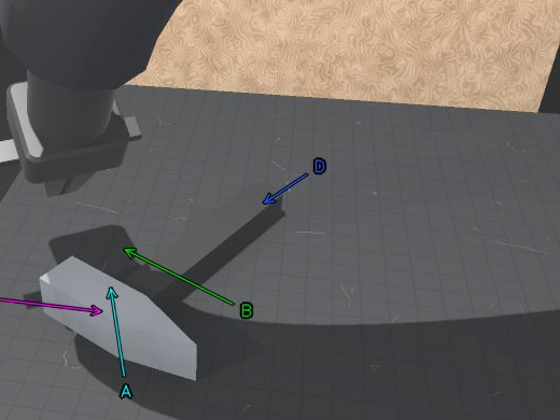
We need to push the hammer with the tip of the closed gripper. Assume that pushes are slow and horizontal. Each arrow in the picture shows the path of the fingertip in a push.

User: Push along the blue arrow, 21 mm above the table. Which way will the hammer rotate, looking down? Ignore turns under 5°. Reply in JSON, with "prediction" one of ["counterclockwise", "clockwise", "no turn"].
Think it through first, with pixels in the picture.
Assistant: The push goes from (306, 174) to (264, 202).
In the picture, it goes mostly left.
The center of mass is at (118, 307). Projected to the push's height, it's at (118, 300).
The push's line passes through the center of mass.
Pushing left, through the center of mass, slides it with almost no turn.
Answer: {"prediction": "no turn"}
